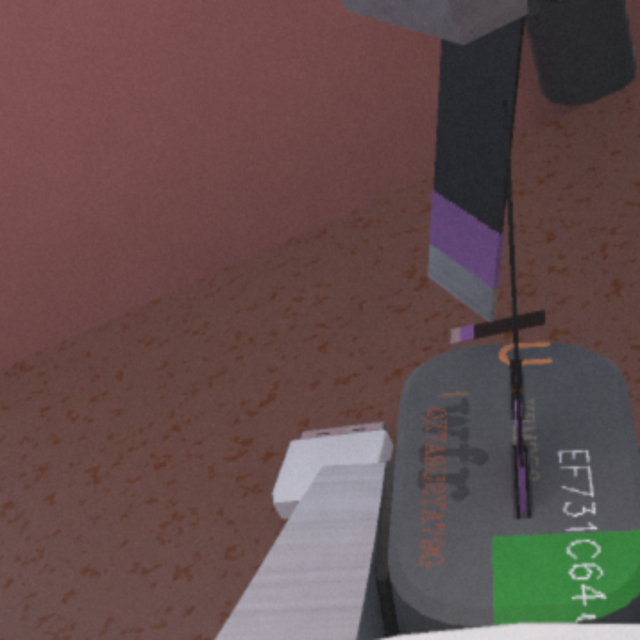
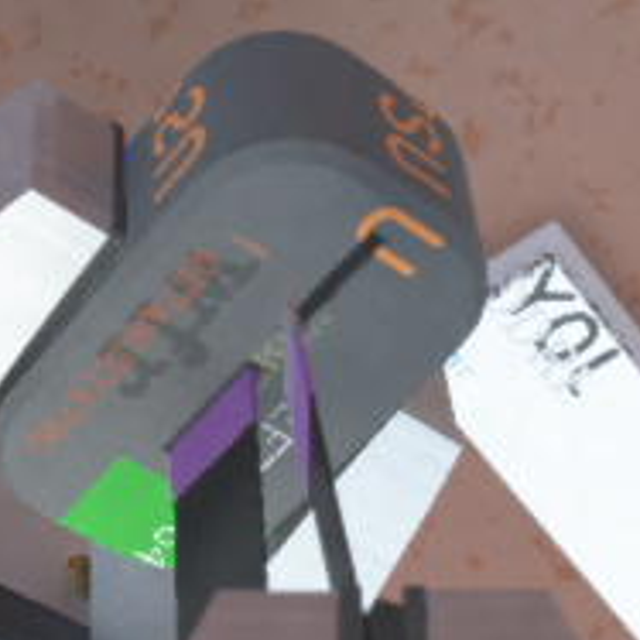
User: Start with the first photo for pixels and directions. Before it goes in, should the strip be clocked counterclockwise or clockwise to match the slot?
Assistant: clockwise
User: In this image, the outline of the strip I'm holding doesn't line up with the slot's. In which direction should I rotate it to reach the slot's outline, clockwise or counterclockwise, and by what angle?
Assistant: Clockwise, 40°.
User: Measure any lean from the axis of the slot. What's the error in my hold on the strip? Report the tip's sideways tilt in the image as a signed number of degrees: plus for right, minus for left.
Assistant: -8°
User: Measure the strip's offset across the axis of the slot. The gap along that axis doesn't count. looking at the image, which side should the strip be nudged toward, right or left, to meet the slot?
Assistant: right
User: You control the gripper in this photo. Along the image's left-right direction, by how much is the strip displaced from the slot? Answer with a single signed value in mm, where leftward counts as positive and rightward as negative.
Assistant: +5.4 mm
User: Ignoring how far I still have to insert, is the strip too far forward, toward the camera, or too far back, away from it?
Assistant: It's too far back.
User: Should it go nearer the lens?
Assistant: Yes
